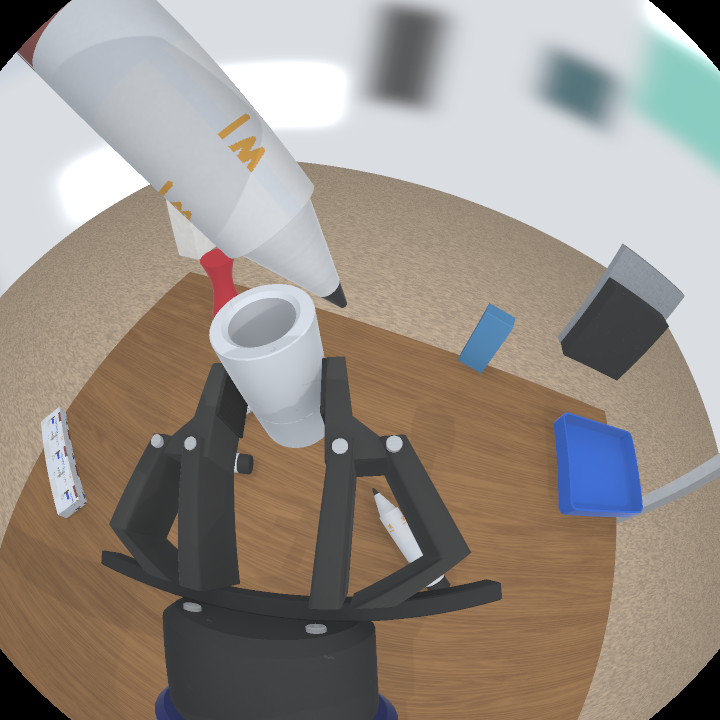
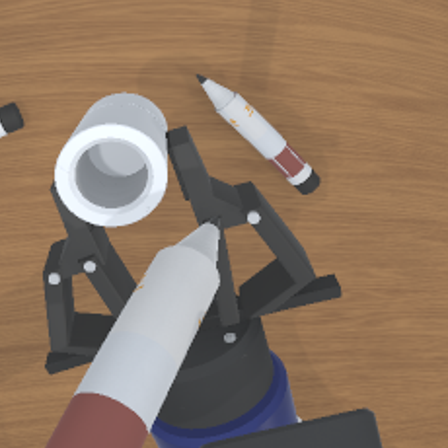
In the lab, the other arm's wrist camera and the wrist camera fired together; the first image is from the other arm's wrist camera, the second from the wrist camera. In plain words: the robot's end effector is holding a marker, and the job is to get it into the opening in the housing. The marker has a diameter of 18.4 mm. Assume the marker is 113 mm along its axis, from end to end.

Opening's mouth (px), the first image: (259, 316)
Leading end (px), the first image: (343, 304)
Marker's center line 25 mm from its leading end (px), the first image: (269, 219)
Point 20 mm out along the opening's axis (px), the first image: (241, 262)
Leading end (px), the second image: (216, 218)
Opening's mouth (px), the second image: (110, 177)
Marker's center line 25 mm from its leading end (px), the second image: (187, 271)
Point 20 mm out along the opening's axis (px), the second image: (104, 198)
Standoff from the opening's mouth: 17 mm
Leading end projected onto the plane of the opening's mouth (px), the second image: (213, 199)
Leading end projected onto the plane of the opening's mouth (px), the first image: (348, 354)
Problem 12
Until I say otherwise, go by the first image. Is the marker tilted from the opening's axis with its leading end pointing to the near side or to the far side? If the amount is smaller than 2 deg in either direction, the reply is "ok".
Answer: ok
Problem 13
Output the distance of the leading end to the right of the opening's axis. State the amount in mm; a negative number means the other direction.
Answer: 22
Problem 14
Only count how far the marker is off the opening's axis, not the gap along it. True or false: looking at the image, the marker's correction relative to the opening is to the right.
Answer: False
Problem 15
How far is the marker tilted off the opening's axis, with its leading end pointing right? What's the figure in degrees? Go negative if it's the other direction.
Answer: 27
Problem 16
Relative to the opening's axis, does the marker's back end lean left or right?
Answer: Left
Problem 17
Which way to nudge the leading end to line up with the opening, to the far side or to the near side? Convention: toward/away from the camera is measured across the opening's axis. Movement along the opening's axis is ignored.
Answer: Far side
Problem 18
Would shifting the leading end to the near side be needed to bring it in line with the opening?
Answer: No
